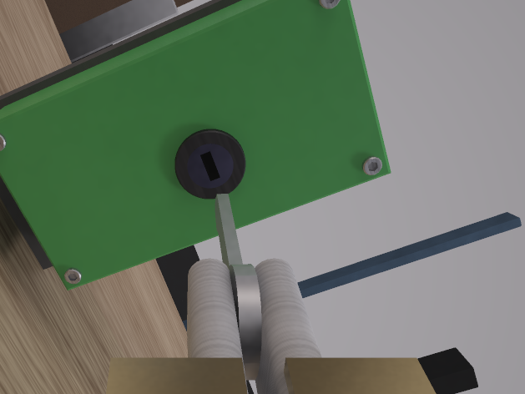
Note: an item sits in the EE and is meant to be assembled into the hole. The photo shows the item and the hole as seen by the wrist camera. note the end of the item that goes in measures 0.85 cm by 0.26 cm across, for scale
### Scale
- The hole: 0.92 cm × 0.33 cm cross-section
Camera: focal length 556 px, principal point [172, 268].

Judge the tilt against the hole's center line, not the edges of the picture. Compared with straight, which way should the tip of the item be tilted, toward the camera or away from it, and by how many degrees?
Away from the camera, 7°

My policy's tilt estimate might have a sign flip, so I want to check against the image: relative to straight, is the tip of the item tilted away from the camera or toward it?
The tip is tilted toward the camera.

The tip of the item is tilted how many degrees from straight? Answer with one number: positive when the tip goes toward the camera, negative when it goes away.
+7°

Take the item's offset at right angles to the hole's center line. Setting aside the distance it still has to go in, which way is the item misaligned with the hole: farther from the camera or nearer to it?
Nearer

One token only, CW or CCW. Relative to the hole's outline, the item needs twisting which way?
CCW

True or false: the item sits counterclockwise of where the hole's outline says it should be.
False.

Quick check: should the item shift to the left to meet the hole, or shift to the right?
It should shift to the left.

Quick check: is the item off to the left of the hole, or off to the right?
It's off to the right.

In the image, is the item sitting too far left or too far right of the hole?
Right
